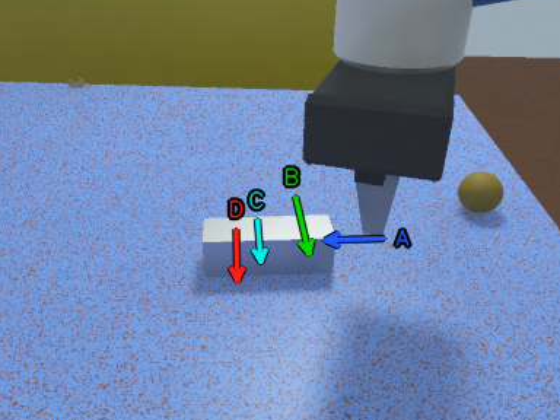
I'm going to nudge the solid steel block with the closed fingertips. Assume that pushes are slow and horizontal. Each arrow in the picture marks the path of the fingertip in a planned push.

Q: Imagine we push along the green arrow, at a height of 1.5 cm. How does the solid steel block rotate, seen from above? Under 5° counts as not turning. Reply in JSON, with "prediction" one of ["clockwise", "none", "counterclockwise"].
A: {"prediction": "clockwise"}

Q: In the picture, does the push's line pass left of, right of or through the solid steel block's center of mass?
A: Right of it

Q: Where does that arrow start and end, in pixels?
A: From (295, 197) to (308, 253)
